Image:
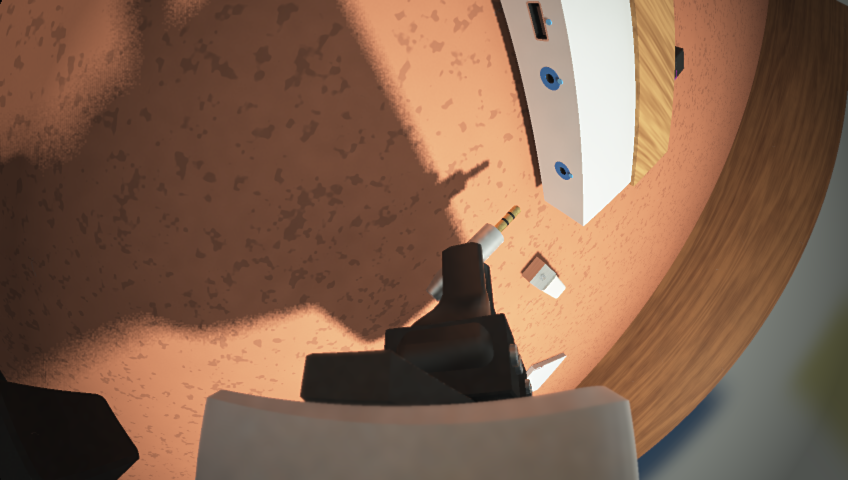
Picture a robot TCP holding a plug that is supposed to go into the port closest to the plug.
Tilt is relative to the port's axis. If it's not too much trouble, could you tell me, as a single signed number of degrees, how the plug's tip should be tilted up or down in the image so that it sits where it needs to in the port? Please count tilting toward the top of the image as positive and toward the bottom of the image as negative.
-8°

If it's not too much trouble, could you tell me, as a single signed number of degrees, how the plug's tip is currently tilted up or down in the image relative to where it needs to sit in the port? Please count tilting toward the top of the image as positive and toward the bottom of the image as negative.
+8°

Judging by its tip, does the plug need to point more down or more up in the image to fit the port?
down

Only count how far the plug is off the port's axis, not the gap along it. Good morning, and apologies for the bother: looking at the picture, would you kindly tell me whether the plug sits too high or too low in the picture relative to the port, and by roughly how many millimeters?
Too low, by 0.9 mm

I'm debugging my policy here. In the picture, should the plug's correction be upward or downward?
Upward

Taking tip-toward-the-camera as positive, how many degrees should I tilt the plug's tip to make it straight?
5 degrees
